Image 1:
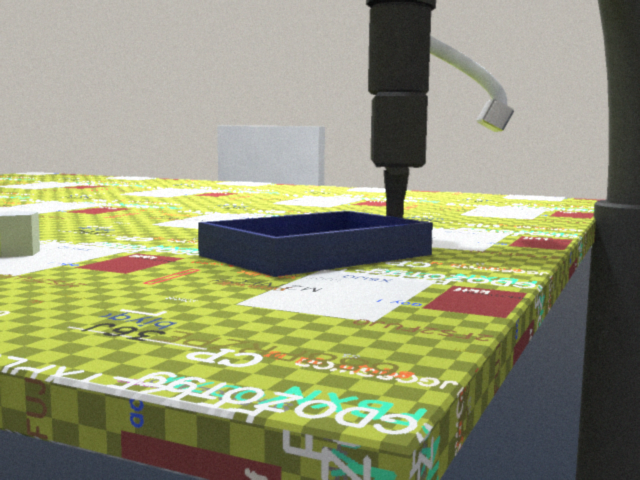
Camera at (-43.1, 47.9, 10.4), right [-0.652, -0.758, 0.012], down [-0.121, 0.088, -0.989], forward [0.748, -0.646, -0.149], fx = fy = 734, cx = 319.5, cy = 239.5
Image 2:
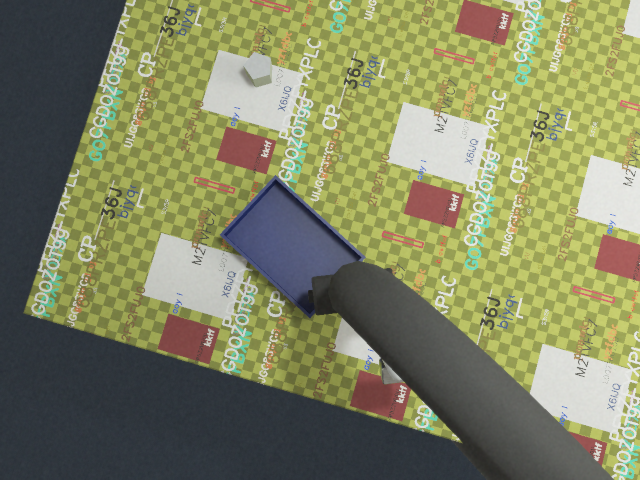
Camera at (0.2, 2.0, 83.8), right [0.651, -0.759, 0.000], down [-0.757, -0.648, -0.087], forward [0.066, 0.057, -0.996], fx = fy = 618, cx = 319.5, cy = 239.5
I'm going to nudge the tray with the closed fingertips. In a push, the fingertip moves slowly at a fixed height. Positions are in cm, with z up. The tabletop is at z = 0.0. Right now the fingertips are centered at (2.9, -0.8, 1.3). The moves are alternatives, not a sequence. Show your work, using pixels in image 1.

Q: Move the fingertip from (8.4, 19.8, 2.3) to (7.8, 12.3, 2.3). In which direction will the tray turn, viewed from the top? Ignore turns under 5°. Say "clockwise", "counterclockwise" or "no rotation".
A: Center of mass: (316, 245)
Path: (162, 230) to (245, 224)
Looking along the push, its line passes 4.9 cm left of the center of mass.
Pushing on the left turns it clockwise.
Answer: clockwise

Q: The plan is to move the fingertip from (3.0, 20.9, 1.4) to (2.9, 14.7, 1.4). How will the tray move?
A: Center of mass: (316, 245)
Path: (185, 252) to (257, 245)
Looking along the push, its line passes 0.2 cm left of the center of mass.
That leaves almost no lever to turn it.
Answer: It slides along with almost no turn.
